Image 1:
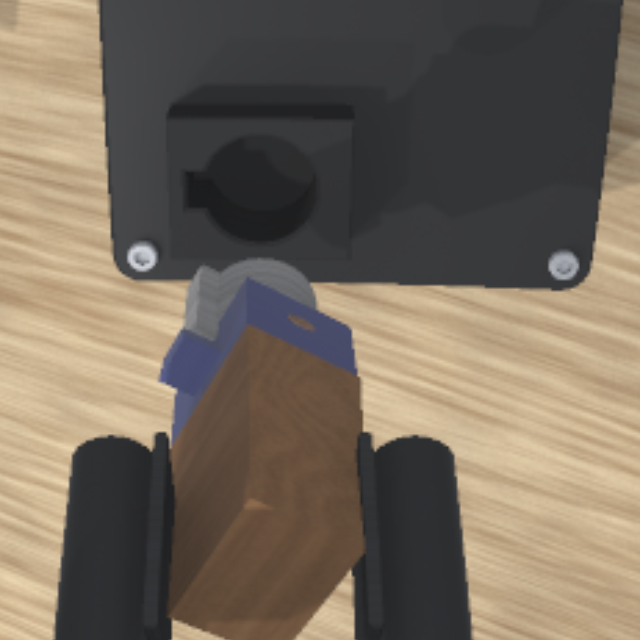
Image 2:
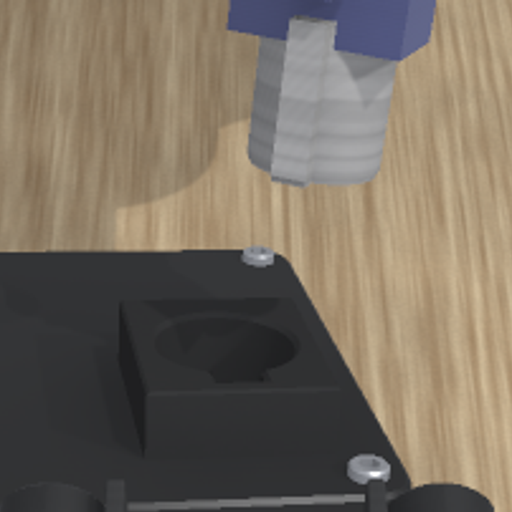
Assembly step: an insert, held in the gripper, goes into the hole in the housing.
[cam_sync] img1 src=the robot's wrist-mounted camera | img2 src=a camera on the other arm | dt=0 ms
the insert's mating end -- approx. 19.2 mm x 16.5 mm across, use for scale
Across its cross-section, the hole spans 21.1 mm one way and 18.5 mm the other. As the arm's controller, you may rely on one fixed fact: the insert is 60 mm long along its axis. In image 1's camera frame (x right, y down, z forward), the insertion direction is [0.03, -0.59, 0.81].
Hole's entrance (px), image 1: (260, 190)
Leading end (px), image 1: (260, 305)
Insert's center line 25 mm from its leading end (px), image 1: (262, 399)
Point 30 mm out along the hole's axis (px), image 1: (254, 262)
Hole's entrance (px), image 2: (225, 341)
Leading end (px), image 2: (312, 166)
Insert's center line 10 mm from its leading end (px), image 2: (323, 83)
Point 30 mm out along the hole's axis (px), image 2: (237, 108)
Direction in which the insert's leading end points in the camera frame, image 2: [-0.12, 0.85, 0.51]
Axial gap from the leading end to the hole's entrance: 22.9 mm
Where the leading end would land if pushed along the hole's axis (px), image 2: (298, 337)
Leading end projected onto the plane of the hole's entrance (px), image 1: (264, 247)
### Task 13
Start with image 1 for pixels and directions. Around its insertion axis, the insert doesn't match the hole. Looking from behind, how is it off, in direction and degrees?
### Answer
Clockwise by 29°
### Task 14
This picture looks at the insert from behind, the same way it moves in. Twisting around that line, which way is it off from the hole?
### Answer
Clockwise.
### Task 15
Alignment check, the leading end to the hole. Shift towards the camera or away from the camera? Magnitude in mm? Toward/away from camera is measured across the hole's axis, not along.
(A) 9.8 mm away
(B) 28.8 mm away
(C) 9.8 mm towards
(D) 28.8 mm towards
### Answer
C
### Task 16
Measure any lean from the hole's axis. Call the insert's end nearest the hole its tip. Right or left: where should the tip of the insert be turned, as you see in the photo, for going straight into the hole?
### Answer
right
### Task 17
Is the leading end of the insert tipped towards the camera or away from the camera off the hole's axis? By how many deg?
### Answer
4° towards
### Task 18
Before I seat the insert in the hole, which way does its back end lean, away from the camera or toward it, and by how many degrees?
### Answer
Away from the camera, by 4 degrees.
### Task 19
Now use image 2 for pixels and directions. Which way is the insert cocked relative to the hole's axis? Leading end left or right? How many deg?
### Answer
3° left
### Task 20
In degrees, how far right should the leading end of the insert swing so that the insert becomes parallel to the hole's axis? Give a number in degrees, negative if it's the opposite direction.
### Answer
3
